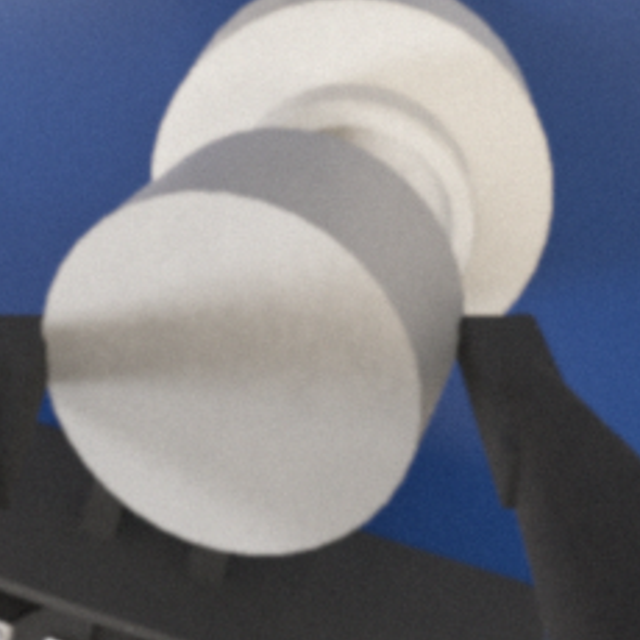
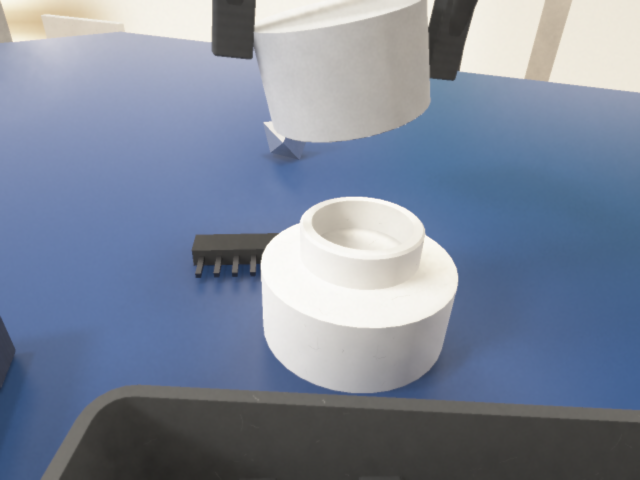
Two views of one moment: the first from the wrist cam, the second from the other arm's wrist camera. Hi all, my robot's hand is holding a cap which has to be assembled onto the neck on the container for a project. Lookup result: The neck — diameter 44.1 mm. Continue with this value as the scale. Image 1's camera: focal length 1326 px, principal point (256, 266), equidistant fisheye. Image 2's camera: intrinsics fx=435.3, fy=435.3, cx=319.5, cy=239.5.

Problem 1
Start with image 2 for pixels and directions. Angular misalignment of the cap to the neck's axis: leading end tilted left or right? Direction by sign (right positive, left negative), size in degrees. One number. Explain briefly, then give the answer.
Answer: Leading end at (349, 109)
20 mm back along its center line: (340, 41)
If it were straight, that would be at (354, 39)
The difference has a component of 14.0 px left
At about 3.47 px/mm, that's 14.0 / 3.47 = 4.0 mm
Its rear end leans asin(4.0 / 20) = 12° that way, so its leading end points right
=> +12
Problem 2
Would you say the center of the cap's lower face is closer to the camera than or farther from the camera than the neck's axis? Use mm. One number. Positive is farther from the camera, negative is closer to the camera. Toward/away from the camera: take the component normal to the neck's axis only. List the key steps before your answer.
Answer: Image 2: leading end at (349, 109), neck at (362, 222)
Image 1: leading end at (292, 295), neck at (347, 229)
Let g be the gap along the axis, d the offset away from image 2's camera, and s the offset to the right in image 2
s ≈ -7.4 mm
In image 2 it looks 34.7 mm out along the axis: 0.88 g + 0.48 d + 0.01 s = 34.7
In image 1 it looks 10.1 mm out along the axis: 0.35 g - 0.89 d + 0.28 s = 10.1
Solving: g = 38.7 mm, d = 1.5 mm
=> +1.5
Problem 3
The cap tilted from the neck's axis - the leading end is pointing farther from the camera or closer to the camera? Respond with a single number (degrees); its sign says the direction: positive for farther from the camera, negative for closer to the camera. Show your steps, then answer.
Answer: If it were straight, the cap would be seen about 76° from end-on
It's seen about 71° from end-on
Its rear end leans 76 - 71 = 5° closer to the camera, so its leading end points farther from the camera
=> +5
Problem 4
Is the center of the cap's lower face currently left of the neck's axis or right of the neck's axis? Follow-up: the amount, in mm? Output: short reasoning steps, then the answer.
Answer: Leading end at (349, 109), neck at (362, 222)
Gap along the axis ≈ 38.7 mm
Pushed straight on, it lands at (341, 218)
Its miss has a component of 20.8 px left
Scale that way ≈ 2.81 px/mm
Offset = 20.8 / 2.81 = 7.4 mm
=> left, 7.4 mm
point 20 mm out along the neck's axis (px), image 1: (341, 274)
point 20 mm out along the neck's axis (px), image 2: (367, 169)
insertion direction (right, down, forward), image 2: [-0.04, 0.86, 0.52]
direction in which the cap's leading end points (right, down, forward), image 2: [0.17, 0.81, 0.56]
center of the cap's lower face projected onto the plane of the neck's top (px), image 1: (310, 203)
